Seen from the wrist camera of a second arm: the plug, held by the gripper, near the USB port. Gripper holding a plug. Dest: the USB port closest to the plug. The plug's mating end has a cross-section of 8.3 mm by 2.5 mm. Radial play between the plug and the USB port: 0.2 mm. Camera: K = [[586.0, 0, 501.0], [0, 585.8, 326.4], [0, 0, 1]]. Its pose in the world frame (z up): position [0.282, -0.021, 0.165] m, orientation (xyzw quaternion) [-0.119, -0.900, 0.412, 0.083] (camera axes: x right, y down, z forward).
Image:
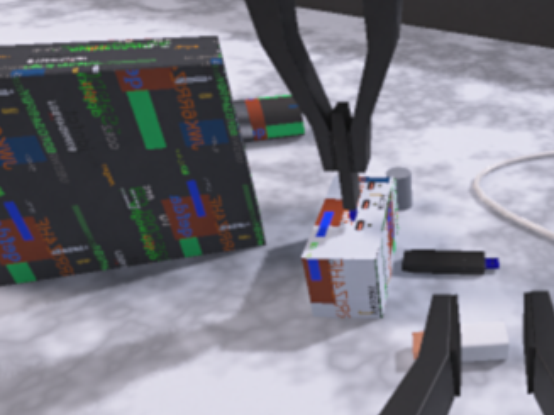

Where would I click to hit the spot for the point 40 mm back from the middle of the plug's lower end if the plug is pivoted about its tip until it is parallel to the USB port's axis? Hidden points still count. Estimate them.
(342, 124)

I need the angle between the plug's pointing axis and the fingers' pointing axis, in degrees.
0°

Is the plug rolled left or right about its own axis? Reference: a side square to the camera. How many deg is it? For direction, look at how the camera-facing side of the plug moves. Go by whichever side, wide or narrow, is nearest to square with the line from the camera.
Unclear from this view: probably between 44° left and 4° left. A closer look or another angle would help.

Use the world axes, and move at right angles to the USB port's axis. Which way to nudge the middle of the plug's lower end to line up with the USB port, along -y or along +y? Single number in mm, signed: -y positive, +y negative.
0.5

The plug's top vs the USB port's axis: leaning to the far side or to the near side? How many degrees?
0°

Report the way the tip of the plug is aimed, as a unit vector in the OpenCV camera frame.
[-0.05, 0.76, 0.65]

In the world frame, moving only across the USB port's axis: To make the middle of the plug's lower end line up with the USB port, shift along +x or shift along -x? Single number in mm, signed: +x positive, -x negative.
-2.0

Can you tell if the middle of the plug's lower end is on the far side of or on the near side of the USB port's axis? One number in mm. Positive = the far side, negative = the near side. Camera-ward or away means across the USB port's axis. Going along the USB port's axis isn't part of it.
-0.6

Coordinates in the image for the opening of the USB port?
(359, 225)

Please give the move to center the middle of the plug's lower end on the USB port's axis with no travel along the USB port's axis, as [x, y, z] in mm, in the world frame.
[-2.0, -0.5, 0.0]

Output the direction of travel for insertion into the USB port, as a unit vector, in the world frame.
[0.00, 0.00, -1.00]

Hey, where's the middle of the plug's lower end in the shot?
(354, 217)

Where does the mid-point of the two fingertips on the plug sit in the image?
(347, 164)

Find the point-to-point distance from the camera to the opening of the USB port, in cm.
26.5 cm

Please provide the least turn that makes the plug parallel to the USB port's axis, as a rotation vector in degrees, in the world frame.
[0, 0, 0]

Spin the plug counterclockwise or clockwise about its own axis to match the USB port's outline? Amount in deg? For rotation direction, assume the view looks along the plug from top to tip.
Unclear from this view: somewhere between 28° clockwise and 12° counterclockwise. A closer look or another angle would help.

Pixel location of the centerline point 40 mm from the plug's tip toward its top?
(342, 124)
